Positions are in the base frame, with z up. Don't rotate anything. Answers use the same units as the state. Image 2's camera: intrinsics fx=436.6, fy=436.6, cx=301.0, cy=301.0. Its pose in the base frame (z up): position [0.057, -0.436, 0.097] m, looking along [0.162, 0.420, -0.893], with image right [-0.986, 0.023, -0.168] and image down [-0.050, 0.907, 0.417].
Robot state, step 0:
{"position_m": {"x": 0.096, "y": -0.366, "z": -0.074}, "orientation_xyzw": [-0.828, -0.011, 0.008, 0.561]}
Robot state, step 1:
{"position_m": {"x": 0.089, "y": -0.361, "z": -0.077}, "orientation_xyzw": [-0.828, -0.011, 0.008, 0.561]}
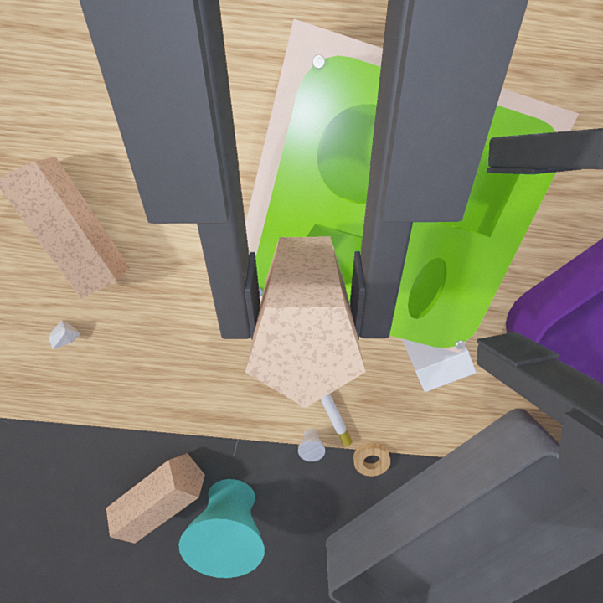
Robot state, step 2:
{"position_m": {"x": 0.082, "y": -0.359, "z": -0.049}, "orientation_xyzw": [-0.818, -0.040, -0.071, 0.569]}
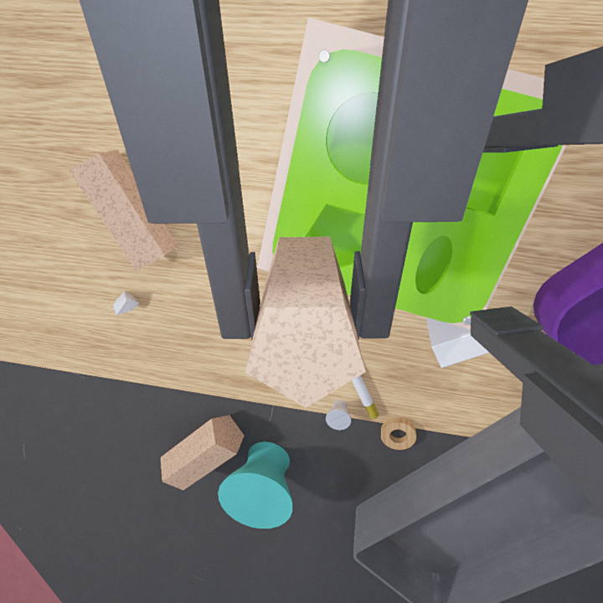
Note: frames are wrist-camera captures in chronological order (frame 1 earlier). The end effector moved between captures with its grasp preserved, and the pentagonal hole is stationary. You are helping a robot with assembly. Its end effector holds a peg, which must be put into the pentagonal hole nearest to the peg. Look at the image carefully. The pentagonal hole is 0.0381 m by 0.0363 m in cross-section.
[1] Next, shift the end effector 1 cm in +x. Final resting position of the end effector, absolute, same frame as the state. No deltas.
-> {"x": 0.092, "y": -0.359, "z": -0.049}

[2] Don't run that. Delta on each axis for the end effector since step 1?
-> {"x": -0.007, "y": 0.002, "z": 0.028}

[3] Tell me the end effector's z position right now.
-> -0.049 m
